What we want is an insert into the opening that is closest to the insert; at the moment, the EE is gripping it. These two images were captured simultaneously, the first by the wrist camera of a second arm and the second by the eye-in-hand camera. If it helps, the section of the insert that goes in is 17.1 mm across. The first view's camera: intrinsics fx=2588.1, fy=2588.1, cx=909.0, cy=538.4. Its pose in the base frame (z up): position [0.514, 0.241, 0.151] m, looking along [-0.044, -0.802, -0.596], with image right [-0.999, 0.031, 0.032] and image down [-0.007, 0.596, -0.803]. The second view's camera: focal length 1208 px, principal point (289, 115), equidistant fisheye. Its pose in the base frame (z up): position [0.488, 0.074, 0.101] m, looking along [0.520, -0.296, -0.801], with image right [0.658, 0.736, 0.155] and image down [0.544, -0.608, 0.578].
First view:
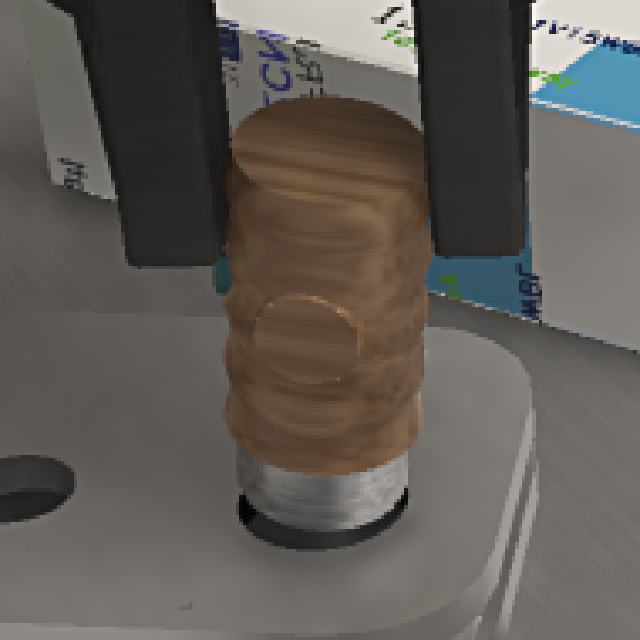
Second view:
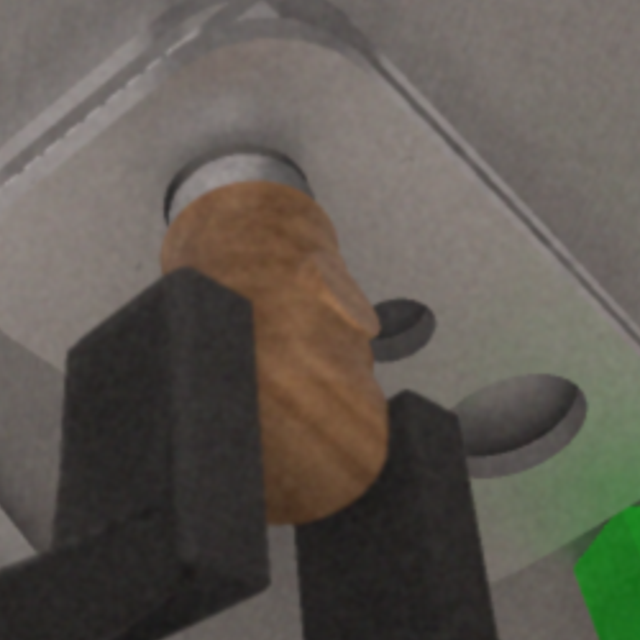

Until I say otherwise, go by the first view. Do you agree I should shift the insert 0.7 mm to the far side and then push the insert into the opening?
Not yet. Swing the insert's tail end 6 deg left and 6 deg to the far side, pivoting on its tip. Then make that move, and slide it straight in.
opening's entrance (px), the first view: (323, 500)
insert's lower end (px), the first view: (322, 478)
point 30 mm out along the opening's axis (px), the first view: (291, 247)
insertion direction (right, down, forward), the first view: [-0.03, 0.80, 0.60]
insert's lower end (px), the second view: (242, 216)
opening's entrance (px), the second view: (237, 203)
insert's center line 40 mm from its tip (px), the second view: (285, 453)
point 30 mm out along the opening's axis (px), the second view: (274, 396)
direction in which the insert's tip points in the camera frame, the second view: [-0.12, -0.45, 0.89]
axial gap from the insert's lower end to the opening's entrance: 3.2 mm
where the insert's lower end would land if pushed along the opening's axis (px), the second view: (239, 198)
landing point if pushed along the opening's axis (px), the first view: (325, 504)
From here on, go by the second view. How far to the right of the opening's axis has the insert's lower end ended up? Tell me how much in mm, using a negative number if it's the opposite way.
0.4
